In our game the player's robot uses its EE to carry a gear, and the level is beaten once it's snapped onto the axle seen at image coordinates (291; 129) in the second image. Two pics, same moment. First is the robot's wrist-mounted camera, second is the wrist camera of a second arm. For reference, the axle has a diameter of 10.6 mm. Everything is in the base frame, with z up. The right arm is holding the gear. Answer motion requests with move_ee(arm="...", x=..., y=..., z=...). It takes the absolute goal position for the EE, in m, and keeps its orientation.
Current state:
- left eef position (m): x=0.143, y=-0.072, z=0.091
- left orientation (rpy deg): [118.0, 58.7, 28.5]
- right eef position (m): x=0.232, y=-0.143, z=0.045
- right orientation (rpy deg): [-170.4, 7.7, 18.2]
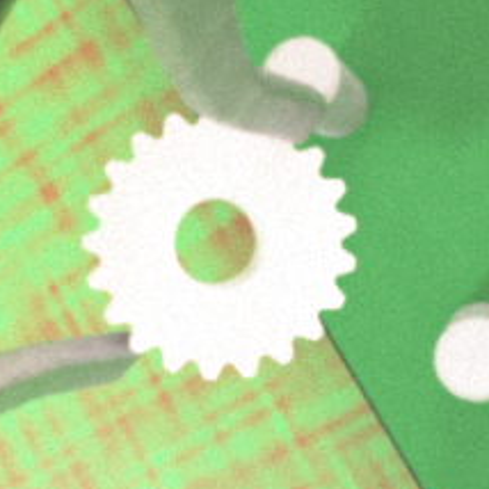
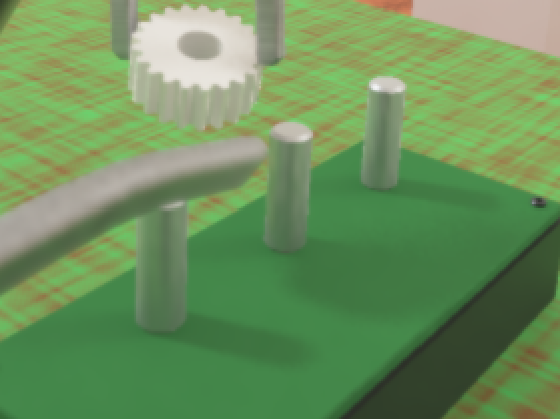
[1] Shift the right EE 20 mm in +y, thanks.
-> move_ee(arm="right", x=0.232, y=-0.123, z=0.045)
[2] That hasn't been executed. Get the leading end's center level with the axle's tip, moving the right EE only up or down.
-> move_ee(arm="right", x=0.232, y=-0.143, z=0.035)
